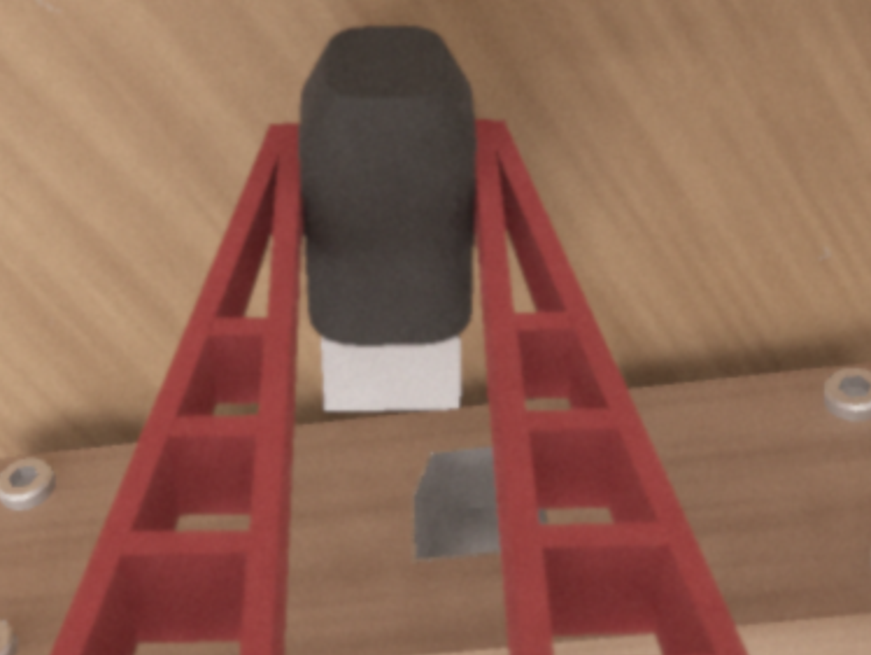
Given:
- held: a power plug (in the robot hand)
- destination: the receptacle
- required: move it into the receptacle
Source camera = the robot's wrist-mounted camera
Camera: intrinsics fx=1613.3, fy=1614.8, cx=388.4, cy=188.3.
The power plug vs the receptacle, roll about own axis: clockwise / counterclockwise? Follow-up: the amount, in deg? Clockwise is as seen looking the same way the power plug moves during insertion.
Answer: Counterclockwise, 1°
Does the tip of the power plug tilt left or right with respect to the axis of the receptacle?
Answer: Left
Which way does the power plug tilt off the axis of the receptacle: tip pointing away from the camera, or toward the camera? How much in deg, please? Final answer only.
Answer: Away, 2°
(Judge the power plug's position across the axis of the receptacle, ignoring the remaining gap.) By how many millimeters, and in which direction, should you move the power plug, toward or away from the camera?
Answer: 1.2 mm toward the camera
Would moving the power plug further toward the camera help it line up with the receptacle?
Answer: Yes
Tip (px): (391, 360)
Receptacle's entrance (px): (477, 499)
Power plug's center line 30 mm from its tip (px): (387, 121)
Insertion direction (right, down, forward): [0.16, 0.79, 0.59]
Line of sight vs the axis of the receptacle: 42°
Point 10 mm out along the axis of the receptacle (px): (465, 435)
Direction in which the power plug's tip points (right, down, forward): [0.01, 0.79, 0.62]
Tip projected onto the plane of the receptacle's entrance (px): (422, 502)
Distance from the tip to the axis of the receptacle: 6.2 mm
